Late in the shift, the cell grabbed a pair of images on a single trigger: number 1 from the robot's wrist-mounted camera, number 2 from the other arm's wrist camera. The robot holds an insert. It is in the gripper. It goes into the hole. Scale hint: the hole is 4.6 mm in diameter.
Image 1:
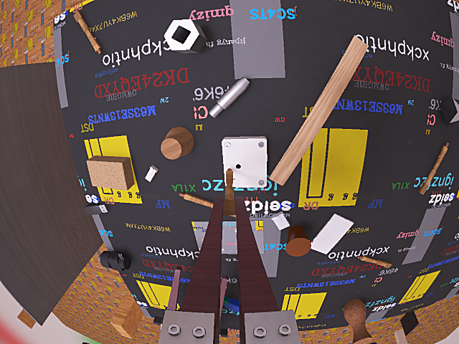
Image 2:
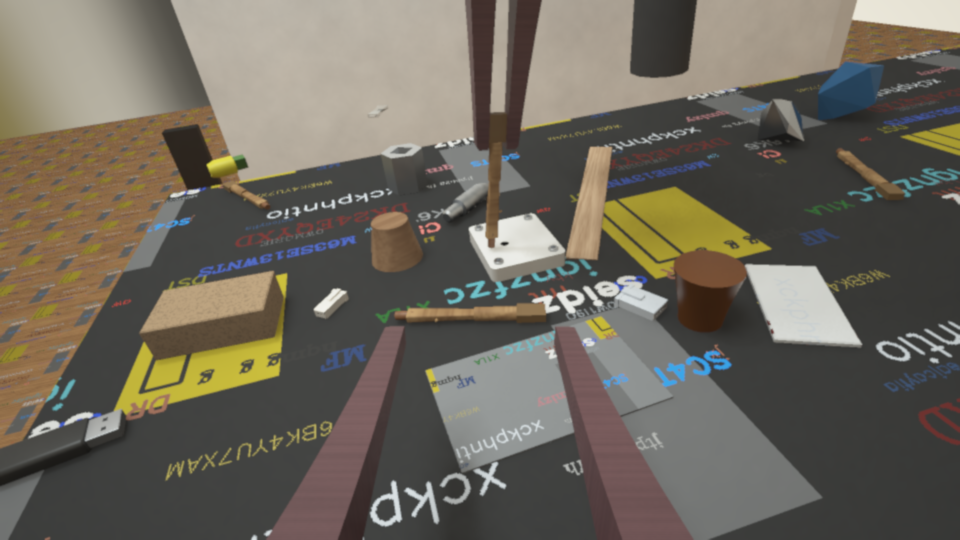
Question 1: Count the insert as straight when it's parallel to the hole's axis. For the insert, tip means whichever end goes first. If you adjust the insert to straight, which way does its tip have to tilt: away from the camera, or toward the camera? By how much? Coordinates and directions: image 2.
Away from the camera, 2 degrees
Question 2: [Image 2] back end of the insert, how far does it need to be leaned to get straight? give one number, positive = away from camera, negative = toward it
-2°
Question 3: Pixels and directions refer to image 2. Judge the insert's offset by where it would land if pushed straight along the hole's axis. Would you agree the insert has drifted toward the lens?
Yes
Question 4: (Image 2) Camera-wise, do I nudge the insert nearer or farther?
farther
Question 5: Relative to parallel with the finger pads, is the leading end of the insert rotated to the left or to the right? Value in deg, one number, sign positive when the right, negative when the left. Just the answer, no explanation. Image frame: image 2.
0
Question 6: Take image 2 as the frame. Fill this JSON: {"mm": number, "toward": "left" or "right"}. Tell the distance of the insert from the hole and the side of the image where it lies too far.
{"mm": 7.7, "toward": "left"}
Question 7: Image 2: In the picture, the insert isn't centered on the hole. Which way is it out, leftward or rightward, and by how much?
Leftward, 7.7 mm
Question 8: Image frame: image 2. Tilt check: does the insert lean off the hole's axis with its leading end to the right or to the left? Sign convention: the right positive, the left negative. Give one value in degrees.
-7
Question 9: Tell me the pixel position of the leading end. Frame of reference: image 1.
[229, 170]
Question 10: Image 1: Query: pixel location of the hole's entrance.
[238, 166]
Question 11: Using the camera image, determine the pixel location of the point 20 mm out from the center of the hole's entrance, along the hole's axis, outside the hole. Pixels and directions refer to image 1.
[236, 175]
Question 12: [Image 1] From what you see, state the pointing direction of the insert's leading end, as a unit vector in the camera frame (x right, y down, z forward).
[0.00, -0.41, 0.91]
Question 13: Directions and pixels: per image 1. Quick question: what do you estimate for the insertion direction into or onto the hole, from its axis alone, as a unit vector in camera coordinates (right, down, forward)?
[0.13, -0.41, 0.90]
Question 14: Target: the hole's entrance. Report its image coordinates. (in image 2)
[504, 243]
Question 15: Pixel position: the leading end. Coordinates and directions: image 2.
[491, 246]
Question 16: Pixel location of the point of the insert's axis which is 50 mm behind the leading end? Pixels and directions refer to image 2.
[495, 160]
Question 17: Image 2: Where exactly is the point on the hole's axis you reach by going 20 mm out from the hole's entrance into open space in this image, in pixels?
[502, 212]
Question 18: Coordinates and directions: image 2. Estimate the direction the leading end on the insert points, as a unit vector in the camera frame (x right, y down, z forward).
[-0.03, 0.85, 0.53]
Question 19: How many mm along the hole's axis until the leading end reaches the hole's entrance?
1.9 mm
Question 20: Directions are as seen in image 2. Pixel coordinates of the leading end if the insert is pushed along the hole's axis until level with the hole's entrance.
[491, 249]
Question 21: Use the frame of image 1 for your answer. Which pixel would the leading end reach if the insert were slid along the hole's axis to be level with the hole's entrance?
[229, 169]
